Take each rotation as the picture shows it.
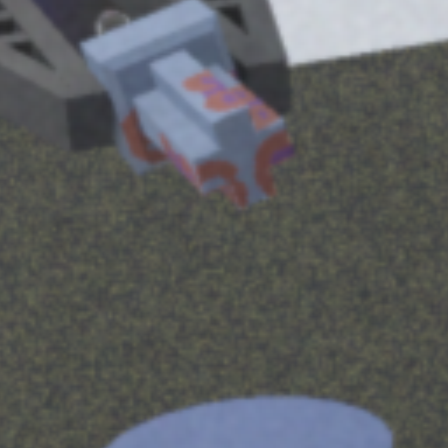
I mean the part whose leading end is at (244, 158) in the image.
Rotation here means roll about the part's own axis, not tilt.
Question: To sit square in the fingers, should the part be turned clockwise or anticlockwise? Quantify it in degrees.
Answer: 13 deg clockwise
